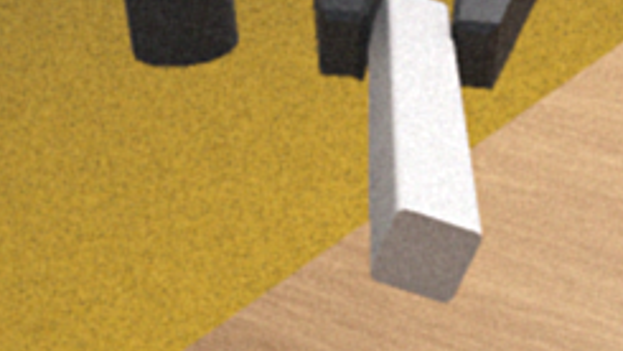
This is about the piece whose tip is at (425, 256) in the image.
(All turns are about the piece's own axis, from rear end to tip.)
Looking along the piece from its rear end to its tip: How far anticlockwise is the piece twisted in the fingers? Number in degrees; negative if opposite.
18

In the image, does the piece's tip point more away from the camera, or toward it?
toward
